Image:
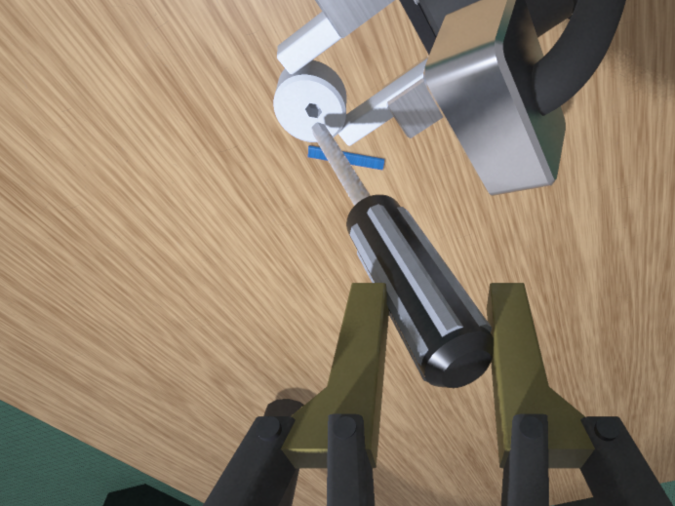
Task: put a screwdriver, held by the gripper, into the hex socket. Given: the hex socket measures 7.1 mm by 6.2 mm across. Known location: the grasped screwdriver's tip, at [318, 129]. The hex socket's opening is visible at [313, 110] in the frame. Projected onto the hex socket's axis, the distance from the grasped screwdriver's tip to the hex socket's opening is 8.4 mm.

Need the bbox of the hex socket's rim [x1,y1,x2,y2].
[305, 103, 321, 118]

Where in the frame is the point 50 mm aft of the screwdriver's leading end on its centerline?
[354, 187]

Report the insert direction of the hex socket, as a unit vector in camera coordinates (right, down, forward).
[-0.11, -0.77, 0.63]

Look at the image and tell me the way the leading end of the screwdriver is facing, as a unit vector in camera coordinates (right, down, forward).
[-0.42, -0.66, 0.63]

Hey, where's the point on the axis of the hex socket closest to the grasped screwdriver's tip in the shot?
[312, 120]

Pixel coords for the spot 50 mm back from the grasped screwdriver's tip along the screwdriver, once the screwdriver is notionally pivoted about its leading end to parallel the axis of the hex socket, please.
[310, 202]

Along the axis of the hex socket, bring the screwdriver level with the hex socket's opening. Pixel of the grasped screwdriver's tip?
[319, 118]

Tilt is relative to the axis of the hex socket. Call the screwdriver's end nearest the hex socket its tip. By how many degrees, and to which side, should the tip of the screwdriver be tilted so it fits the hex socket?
16° to the right

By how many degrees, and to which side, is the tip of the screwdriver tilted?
16° to the left

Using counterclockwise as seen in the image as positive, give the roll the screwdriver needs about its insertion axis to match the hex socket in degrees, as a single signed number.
16

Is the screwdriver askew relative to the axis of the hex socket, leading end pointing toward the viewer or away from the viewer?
away

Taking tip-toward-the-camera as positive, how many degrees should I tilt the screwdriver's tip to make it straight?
10 degrees

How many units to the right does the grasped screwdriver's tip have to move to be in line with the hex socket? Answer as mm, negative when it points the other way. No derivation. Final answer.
-2.9

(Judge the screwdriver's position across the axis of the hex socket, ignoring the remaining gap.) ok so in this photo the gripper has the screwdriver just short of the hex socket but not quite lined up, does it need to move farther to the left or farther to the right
farther to the left

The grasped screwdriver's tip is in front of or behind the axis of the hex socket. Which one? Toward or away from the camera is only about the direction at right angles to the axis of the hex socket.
behind

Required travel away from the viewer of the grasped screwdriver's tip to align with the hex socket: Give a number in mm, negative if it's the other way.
-3.1

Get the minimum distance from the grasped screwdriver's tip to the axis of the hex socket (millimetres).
4.2 mm
